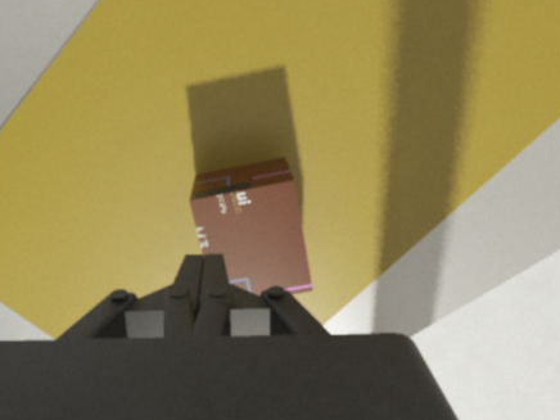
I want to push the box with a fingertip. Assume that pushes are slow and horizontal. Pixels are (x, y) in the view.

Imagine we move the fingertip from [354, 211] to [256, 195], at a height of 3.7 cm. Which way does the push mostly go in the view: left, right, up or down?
left

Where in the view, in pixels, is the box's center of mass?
[251, 230]

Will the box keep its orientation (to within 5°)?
No.
